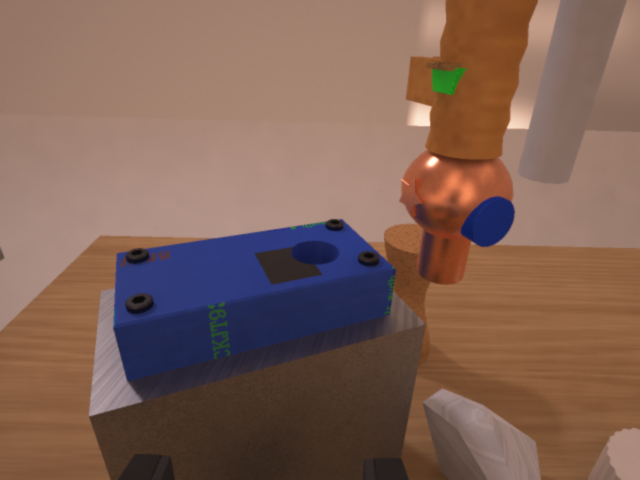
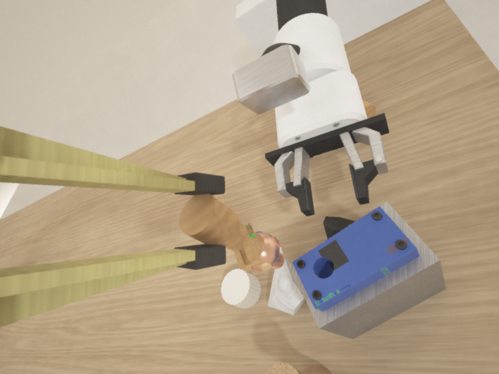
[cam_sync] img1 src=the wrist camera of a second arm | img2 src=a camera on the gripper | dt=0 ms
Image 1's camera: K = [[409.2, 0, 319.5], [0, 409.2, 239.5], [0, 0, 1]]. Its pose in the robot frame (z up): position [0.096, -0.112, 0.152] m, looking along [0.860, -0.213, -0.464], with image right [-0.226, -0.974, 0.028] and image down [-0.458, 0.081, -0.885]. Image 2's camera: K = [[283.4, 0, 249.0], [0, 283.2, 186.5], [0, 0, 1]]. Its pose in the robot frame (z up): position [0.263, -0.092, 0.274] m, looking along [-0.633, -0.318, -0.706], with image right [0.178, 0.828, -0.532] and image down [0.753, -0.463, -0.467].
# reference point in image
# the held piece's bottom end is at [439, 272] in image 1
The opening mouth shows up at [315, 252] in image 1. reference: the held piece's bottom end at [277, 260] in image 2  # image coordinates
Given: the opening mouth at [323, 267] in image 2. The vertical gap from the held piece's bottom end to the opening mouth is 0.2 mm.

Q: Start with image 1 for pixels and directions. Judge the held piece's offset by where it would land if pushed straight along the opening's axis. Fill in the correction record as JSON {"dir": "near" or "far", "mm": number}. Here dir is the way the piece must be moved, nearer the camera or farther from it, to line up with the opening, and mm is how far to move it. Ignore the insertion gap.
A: {"dir": "far", "mm": 4.1}
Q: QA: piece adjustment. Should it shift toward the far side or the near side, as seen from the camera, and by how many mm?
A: Far side, 4.1 mm
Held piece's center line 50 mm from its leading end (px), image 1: [477, 68]
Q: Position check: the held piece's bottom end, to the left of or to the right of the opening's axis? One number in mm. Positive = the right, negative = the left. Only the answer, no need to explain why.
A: +34.2
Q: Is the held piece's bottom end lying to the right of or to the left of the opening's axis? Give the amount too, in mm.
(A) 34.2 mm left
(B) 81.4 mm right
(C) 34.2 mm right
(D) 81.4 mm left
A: C
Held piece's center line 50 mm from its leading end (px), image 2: [238, 237]
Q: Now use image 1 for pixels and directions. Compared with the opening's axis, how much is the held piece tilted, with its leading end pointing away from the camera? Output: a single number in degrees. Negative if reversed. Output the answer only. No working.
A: -1
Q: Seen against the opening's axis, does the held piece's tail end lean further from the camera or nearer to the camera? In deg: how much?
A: Further, 1°
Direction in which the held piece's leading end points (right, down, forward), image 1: [-0.03, 0.89, 0.46]
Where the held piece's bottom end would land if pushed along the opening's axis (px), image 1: [439, 273]
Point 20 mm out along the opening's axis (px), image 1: [316, 185]
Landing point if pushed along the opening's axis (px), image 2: [277, 261]
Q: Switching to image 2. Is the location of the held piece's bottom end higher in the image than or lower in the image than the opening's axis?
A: Higher
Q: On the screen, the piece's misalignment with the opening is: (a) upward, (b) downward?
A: (a) upward
